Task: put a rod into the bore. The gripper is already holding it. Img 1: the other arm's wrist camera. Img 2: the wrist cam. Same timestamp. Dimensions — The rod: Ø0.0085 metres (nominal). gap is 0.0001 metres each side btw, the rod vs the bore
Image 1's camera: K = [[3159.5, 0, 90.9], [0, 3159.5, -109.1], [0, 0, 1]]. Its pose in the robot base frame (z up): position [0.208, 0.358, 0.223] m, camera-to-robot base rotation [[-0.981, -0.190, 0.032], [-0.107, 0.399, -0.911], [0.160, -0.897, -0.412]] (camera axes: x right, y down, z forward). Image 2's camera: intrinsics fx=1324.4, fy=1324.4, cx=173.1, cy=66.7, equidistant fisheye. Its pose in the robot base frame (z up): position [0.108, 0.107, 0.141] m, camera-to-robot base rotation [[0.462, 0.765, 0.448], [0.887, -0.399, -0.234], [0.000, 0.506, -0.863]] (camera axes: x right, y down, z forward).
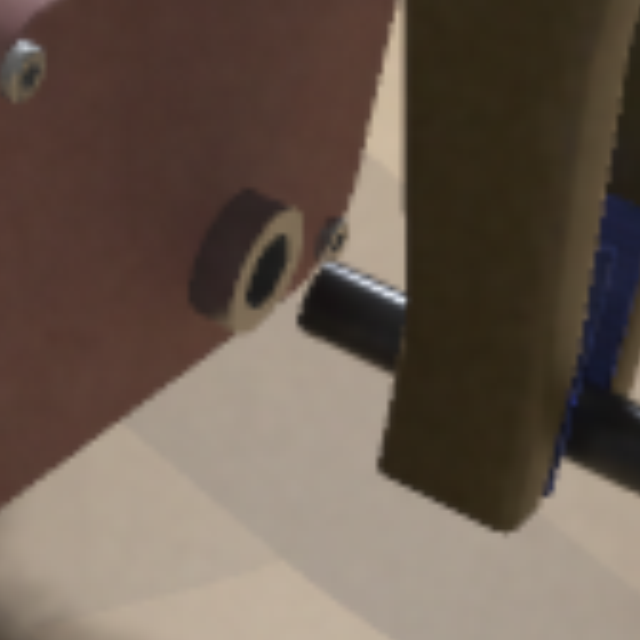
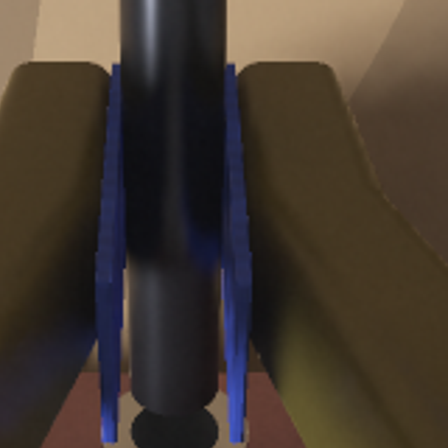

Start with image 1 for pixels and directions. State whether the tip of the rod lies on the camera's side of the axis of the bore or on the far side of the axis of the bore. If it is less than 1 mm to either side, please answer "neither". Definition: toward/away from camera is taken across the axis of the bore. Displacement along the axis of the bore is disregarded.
neither
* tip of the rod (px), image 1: [319, 295]
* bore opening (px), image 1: [268, 271]
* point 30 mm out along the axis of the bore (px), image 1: [514, 390]
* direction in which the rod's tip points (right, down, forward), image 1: [-0.82, -0.35, 0.45]
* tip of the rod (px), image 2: [174, 384]
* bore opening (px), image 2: [174, 430]
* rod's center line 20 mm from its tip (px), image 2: [173, 218]
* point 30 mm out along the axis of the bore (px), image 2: [175, 184]
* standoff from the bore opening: 6 mm
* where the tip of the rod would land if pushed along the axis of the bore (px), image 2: [174, 430]
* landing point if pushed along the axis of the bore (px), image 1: [268, 271]
